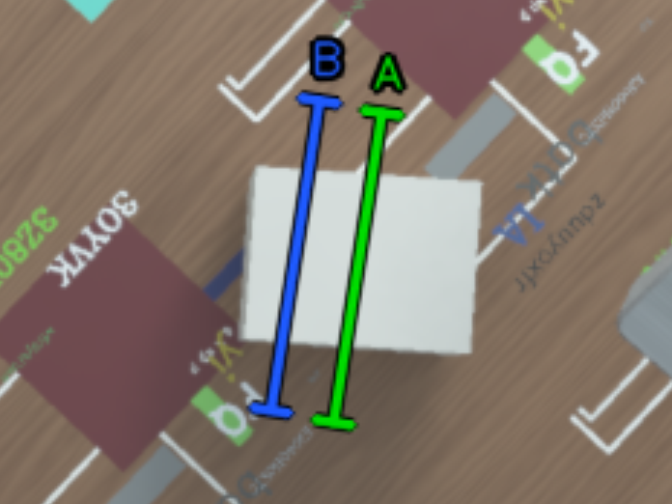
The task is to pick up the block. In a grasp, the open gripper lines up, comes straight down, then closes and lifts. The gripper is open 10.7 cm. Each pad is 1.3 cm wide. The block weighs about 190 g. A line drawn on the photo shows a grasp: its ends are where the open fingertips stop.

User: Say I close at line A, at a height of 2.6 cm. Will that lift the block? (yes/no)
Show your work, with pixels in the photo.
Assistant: Open fingertips: (333, 422) and (382, 112)
Way in: clear.
The fingers overlap it by 2.5 cm from their tips.
Width at the pads: 5.7 cm
Once gripped, the pads press on it about 5° from head-on.
Weight: about 190 g
Center of mass: (355, 263), 0.1 cm horizontally from the middle of where it's gripped
The pads can hold that.
Answer: yes
